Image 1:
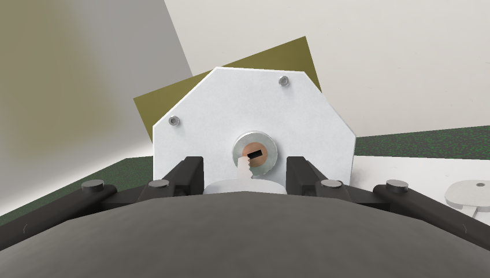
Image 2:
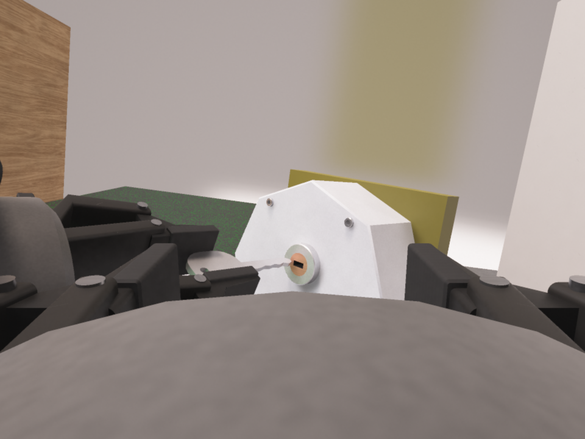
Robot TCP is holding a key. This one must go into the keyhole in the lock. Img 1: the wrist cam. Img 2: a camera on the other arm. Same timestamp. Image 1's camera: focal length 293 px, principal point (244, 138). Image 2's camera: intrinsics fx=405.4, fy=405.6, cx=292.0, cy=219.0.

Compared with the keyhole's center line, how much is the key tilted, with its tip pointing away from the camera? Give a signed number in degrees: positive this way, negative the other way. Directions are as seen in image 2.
-3
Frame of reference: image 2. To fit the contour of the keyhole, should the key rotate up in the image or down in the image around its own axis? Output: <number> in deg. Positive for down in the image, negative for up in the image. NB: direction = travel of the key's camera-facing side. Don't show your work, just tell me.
-19
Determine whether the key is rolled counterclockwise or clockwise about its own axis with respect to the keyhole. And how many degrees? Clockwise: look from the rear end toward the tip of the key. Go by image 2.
19 deg clockwise
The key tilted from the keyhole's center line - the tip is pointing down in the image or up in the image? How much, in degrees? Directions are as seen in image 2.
1 deg down
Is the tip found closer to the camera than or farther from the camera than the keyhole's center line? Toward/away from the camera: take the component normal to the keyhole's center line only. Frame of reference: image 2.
Farther
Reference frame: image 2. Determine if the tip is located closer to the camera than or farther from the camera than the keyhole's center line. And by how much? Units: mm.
4.6 mm farther
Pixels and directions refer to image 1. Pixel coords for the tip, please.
(245, 158)
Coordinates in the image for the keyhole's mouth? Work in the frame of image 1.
(254, 154)
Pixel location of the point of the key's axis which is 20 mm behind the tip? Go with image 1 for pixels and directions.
(245, 172)
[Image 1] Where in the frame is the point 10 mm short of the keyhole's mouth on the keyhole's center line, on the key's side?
(256, 160)
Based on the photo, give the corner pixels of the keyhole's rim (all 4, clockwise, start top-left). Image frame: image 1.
(247, 154), (260, 149), (262, 155), (249, 159)
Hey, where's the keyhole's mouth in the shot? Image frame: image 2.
(298, 264)
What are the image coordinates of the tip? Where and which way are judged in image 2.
(289, 261)
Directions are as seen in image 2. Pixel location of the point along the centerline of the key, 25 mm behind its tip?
(253, 266)
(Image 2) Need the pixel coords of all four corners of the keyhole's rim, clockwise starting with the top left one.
(293, 260), (303, 263), (302, 269), (293, 265)
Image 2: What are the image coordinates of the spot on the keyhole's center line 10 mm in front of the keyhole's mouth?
(285, 266)
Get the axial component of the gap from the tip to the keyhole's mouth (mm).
1.2
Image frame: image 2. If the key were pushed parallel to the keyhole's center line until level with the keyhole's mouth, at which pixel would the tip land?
(291, 261)
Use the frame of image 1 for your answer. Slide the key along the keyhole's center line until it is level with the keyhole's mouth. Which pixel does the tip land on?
(244, 158)
